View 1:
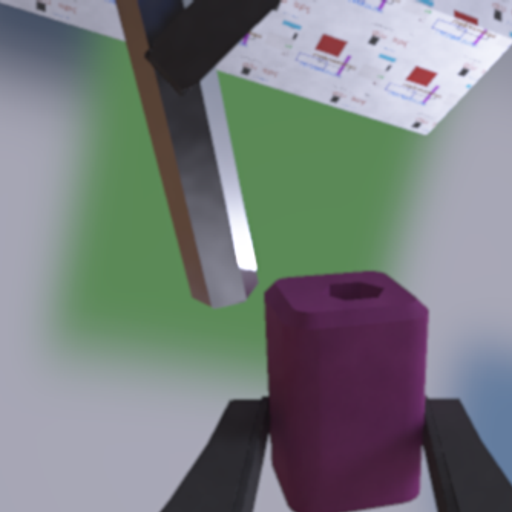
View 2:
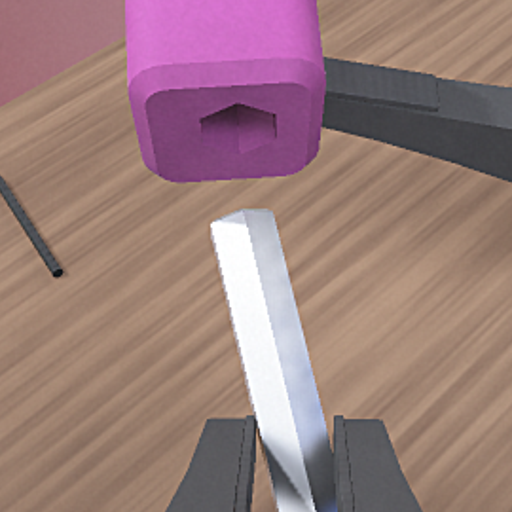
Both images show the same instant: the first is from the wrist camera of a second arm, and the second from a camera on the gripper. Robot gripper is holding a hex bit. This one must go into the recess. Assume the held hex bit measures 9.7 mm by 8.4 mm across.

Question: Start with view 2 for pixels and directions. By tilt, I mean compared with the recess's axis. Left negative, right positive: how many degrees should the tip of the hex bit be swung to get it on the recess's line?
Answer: 9°
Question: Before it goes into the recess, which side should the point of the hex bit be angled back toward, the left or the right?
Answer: It should be angled back toward the right.
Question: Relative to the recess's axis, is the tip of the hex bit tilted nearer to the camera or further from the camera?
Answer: Nearer
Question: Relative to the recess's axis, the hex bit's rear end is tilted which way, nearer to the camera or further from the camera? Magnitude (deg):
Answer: Further, 10 degrees
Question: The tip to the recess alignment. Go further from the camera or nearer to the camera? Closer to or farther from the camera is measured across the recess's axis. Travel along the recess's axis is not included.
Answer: Nearer
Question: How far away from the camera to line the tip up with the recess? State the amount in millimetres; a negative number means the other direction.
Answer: -18.9
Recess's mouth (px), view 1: (353, 290)
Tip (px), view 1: (226, 294)
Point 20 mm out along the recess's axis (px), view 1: (354, 152)
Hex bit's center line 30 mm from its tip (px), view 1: (176, 75)
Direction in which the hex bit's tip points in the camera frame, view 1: [0.12, 0.82, 0.56]
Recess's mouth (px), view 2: (238, 129)
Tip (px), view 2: (240, 220)
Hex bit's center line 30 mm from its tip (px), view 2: (292, 434)
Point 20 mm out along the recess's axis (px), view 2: (251, 286)
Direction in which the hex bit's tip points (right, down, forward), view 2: [-0.23, -0.96, 0.15]
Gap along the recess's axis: 1.1 mm
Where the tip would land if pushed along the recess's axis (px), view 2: (239, 213)
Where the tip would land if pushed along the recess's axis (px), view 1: (226, 301)
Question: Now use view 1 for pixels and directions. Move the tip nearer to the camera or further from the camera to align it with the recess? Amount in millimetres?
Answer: Further, 3.7 mm
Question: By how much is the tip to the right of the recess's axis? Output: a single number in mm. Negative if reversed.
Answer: -18.5
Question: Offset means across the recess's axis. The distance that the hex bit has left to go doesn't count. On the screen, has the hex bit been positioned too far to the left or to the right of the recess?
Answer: It has been positioned too far to the left.
